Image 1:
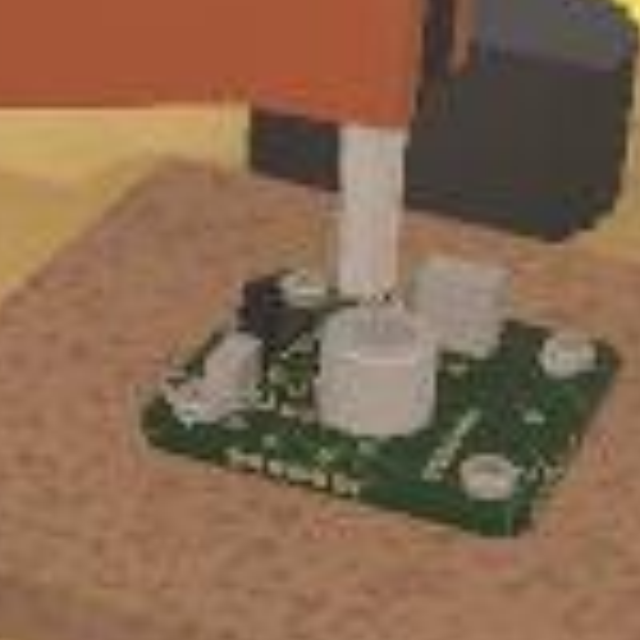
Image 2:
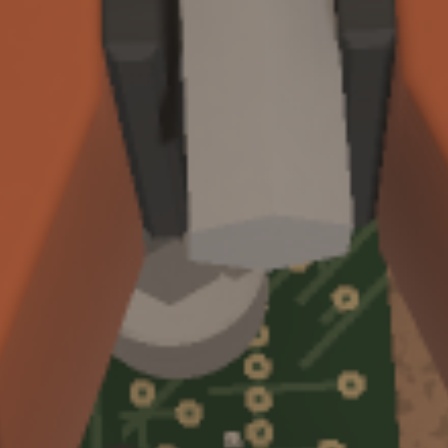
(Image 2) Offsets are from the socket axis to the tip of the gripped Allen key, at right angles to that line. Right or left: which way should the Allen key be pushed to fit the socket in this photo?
It should be pushed to the left.
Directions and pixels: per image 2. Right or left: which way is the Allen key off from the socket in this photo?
It's off to the right.
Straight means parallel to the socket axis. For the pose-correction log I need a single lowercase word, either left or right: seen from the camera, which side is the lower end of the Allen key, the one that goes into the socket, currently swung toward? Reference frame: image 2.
left
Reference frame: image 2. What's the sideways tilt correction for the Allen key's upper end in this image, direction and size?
Left, 3°
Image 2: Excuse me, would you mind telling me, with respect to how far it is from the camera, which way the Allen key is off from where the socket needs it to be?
Too near the camera
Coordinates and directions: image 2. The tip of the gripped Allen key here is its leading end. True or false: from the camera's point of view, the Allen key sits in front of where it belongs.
True
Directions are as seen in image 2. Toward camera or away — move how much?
1.4 mm away from the camera.
